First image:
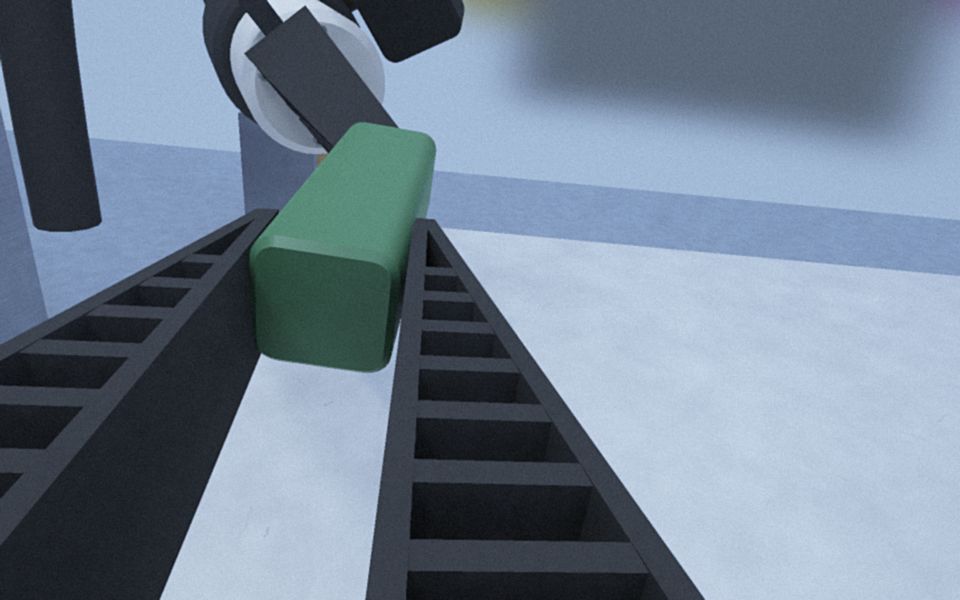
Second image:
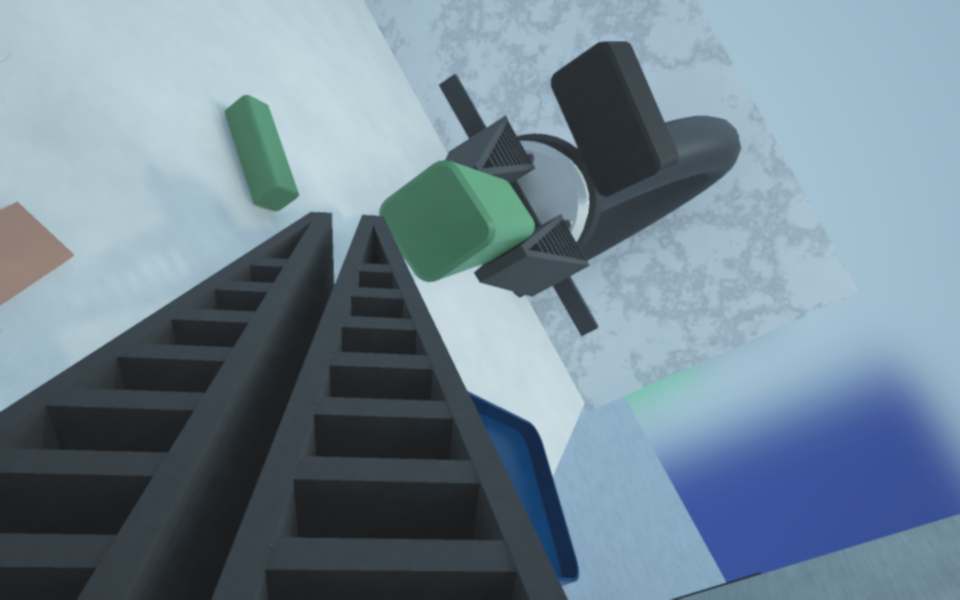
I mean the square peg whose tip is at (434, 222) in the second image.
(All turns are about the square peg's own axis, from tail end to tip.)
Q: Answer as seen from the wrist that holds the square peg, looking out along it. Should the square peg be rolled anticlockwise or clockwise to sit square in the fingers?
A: anticlockwise
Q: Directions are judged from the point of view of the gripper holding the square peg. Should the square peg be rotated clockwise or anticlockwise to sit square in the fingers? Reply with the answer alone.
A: anticlockwise
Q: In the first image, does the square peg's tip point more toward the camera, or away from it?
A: away
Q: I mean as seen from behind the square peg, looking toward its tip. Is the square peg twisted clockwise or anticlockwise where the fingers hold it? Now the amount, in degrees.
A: clockwise, 4 degrees
